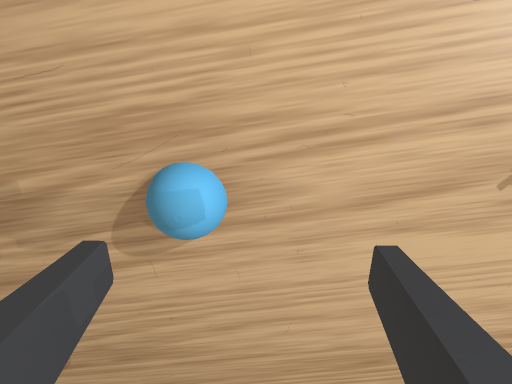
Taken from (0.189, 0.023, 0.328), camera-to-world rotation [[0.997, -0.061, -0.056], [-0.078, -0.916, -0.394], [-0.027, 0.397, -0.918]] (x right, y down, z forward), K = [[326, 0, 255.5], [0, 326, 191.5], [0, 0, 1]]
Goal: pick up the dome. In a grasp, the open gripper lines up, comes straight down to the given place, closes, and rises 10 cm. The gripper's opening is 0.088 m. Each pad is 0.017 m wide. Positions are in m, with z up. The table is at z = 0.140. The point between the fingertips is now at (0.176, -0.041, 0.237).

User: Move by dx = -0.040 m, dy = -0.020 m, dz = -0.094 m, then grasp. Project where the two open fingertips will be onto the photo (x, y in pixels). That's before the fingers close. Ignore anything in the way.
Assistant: (122, 202) and (260, 204)

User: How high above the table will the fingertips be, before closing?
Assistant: 0.004 m

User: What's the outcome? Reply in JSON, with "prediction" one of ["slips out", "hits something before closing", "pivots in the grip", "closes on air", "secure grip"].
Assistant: {"prediction": "secure grip"}

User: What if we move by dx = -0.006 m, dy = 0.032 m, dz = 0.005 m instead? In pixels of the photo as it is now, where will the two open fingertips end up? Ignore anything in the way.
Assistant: (54, 180) and (362, 184)

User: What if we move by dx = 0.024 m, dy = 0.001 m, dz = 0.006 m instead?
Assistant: (173, 266) and (454, 271)
